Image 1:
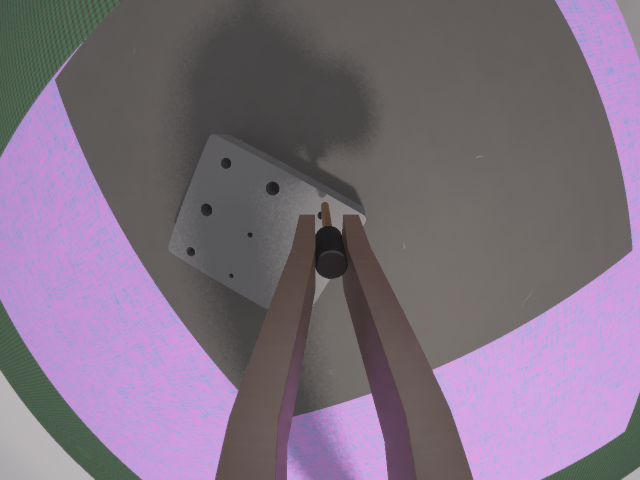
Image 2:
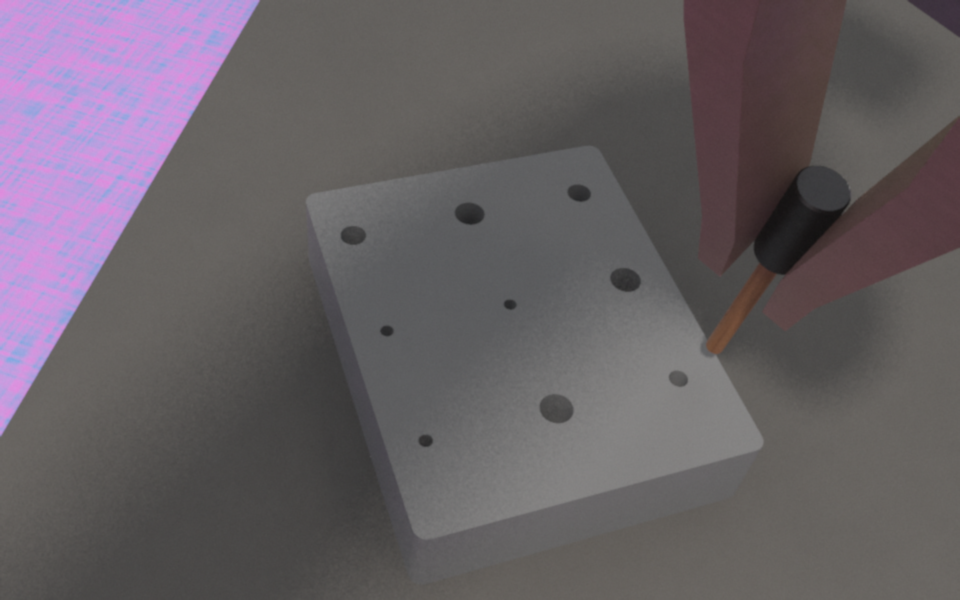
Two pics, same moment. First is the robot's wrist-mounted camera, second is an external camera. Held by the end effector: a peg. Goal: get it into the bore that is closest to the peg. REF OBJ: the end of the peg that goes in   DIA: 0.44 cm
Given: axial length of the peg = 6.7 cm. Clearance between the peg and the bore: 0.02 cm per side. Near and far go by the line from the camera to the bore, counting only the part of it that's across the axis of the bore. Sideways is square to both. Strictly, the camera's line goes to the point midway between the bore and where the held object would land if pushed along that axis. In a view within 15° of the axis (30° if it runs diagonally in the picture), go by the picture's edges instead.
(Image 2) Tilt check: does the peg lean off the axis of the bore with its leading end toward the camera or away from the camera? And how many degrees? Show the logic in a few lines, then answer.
Leading end at x=714, y=346
50 mm back along its center line: x=789, y=236
If it were straight, that would be at x=778, y=203
The difference has a component of 23.9 px toward the camera
At about 3.39 px/mm, that's 23.9 / 3.39 = 7.1 mm
Its tail end leans asin(7.1 / 50) = 8° that way, so its leading end points away from the camera
Final answer: Away, 8°
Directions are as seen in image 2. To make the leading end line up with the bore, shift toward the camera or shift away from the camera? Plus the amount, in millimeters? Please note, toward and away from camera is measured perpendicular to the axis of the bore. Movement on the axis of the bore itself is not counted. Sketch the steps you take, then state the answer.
Image 2: leading end at x=714, y=346, bore at x=678, y=378
Image 1: leading end at x=324, y=205, bore at x=321, y=215
Let g be the gap along the axis, d the offset away from image 2's camera, and s the offset to the right in image 2
s ≈ 4.8 mm
In image 2 it looks 10.5 mm out along the axis: 0.61 g + 0.79 d - 0.01 s = 10.5
In image 1 it looks -5.6 mm out along the axis: 0.25 g - 0.73 d - 0.63 s = -5.6
Solving: g = 8.8 mm, d = 6.5 mm
Final answer: Toward, 6.5 mm
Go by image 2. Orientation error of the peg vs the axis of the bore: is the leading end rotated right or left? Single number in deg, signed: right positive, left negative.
-5
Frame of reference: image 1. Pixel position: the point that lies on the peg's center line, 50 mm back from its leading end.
x=329, y=244
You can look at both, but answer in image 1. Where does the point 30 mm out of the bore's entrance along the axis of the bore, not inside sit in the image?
x=315, y=229
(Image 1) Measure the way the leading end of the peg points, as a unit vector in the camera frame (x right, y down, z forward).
[-0.02, -0.41, 0.91]
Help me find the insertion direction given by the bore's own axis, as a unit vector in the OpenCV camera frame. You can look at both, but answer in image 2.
[-0.09, 0.62, 0.78]
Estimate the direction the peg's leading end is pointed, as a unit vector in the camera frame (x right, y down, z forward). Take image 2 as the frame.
[-0.11, 0.48, 0.87]
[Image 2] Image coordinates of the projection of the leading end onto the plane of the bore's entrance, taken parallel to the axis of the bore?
x=704, y=367
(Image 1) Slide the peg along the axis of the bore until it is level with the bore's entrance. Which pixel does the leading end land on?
x=326, y=202
